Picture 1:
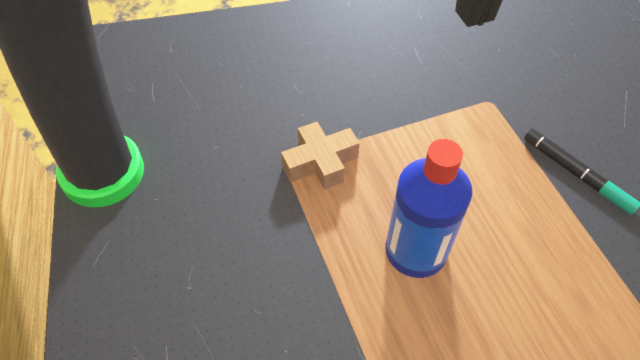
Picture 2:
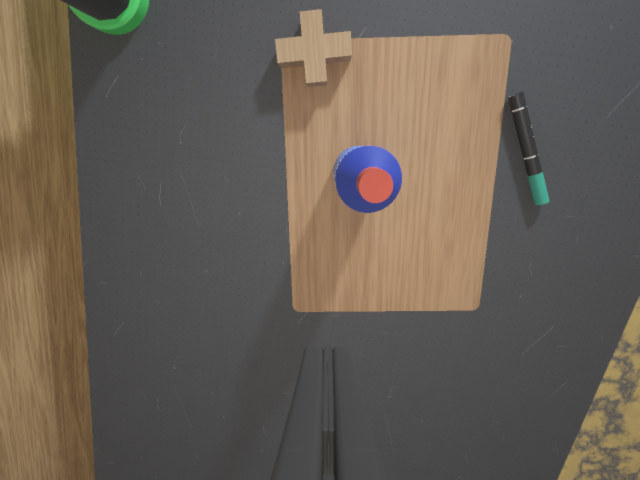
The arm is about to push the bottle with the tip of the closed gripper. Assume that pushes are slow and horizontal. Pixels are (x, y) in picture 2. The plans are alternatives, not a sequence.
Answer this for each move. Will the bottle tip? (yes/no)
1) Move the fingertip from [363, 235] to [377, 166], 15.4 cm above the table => yes
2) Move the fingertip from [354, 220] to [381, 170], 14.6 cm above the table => yes
